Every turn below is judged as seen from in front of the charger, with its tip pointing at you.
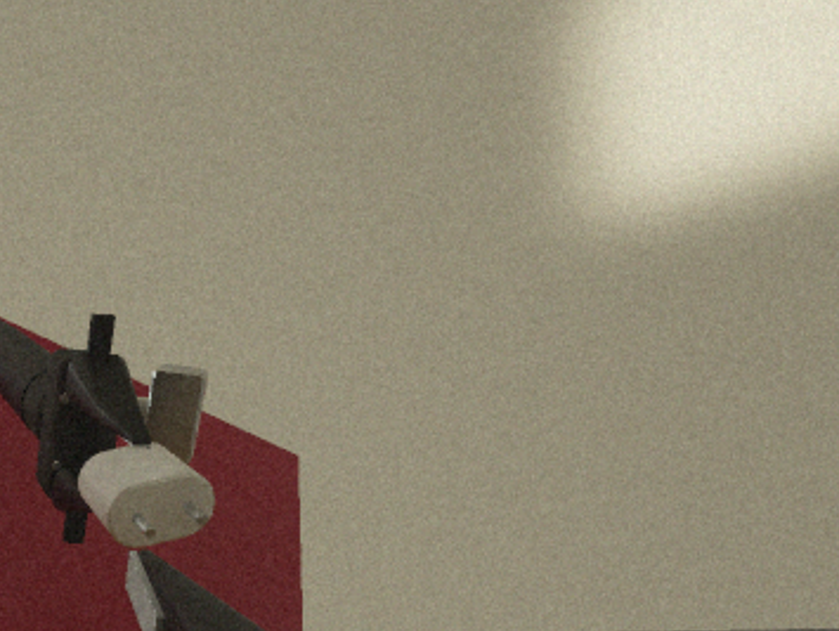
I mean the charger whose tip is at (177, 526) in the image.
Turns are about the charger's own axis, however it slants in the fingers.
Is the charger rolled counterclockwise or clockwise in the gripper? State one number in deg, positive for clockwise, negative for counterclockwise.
-16

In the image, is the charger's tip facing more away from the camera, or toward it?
toward
